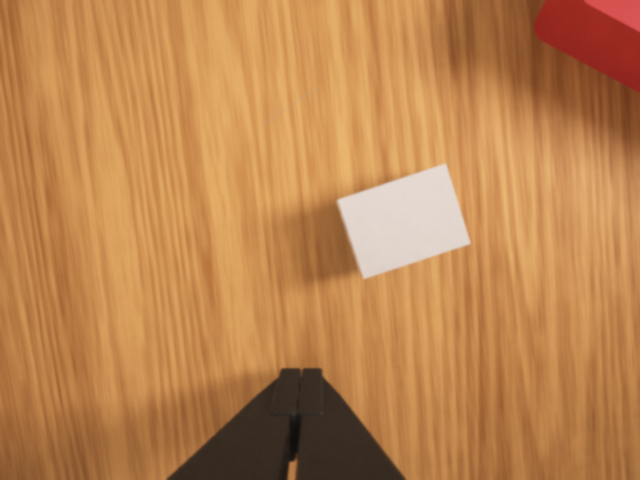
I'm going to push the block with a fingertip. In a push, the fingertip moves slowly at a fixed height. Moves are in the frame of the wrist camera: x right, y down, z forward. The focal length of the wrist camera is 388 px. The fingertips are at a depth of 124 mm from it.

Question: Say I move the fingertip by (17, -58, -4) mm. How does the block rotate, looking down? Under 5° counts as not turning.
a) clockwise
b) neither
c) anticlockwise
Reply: a

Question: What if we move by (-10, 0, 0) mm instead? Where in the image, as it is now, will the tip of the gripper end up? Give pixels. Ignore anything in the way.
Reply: (271, 387)
